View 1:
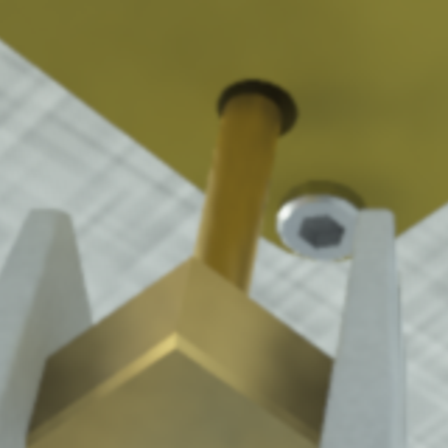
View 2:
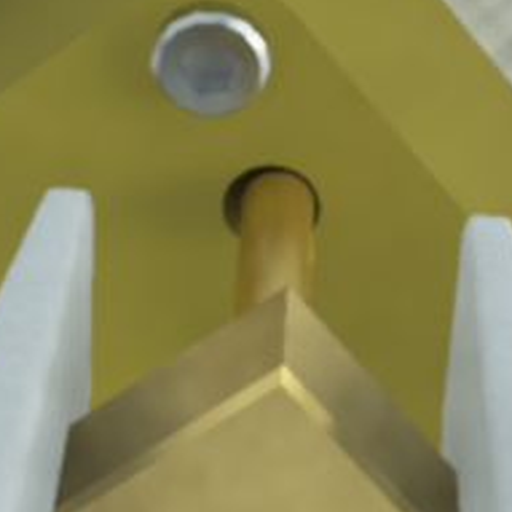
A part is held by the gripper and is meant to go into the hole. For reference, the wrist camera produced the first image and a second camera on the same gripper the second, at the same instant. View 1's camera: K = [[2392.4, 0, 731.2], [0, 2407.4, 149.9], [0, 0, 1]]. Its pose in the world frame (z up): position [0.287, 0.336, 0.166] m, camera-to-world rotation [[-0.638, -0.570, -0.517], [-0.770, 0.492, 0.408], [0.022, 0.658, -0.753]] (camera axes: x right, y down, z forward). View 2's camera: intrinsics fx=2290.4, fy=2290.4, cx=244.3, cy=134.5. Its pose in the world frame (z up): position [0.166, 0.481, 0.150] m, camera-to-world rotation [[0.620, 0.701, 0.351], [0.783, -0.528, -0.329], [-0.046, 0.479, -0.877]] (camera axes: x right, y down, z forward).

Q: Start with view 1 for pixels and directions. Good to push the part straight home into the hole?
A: Yes. It's lined up and straight, so slide it straight in.
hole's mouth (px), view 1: (257, 110)
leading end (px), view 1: (252, 116)
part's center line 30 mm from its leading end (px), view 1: (192, 416)
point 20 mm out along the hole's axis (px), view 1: (220, 300)
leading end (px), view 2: (278, 203)
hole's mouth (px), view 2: (271, 207)
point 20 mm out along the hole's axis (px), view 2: (257, 397)
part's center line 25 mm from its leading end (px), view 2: (262, 449)
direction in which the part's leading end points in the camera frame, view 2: [0.05, -0.48, 0.88]
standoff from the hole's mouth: 0.2 mm
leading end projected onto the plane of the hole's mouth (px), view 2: (278, 201)
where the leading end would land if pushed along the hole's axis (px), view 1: (252, 115)
